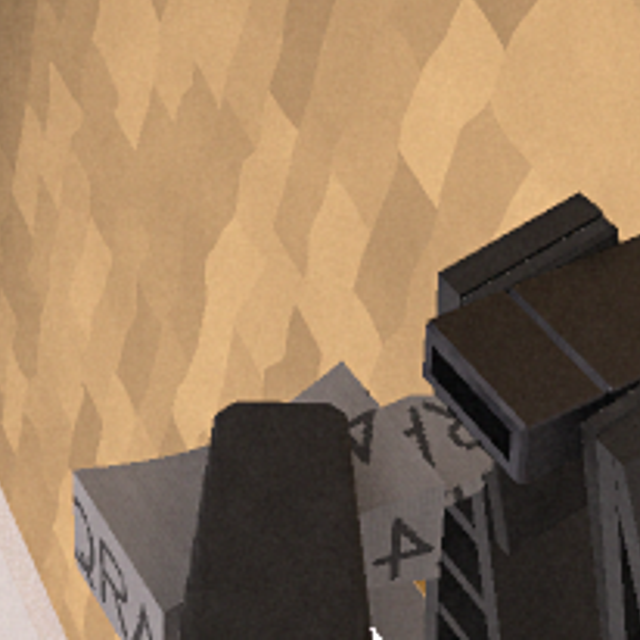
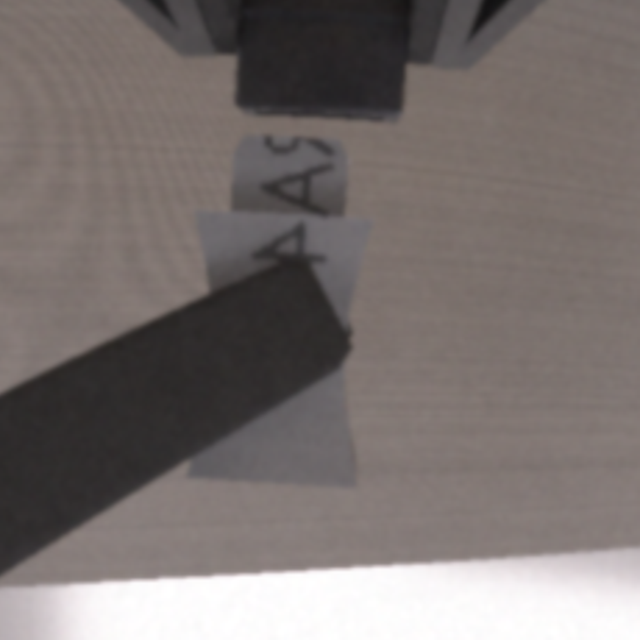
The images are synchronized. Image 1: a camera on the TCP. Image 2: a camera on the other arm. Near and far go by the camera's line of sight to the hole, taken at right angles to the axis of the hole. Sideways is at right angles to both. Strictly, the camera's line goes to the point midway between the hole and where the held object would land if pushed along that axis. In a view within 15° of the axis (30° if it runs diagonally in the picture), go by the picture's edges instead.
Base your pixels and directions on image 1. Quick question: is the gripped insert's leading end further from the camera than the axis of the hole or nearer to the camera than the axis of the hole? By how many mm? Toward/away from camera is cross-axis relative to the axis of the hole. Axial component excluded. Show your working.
Image 1: tip at [462, 434], hole at [470, 402]
Image 2: tip at [292, 137], hole at [319, 115]
Let g be the gap along the axis, d the offset away from image 1's camera, and s the offset downward in image 1
s ≈ 2.0 mm
In image 1 it looks 1.5 mm out along the axis: 0.9 g + 0.45 d = 1.5
In image 2 it looks -2.2 mm across the axis (right is positive): 0.61 d - 0.8 s = -2.2
Solving: g = 2.2 mm, d = -1.0 mm
Answer: 1.0 mm nearer
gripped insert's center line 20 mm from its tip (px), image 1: [241, 532]
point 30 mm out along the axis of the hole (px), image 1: [132, 549]
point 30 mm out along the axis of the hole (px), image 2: [300, 445]
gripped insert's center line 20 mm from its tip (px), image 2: [280, 360]
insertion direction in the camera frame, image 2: [0.06, -0.96, -0.26]
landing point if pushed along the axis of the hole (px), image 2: [294, 113]
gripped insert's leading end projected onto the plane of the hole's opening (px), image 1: [484, 424]
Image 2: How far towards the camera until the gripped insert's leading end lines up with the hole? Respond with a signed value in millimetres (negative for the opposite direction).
-0.4
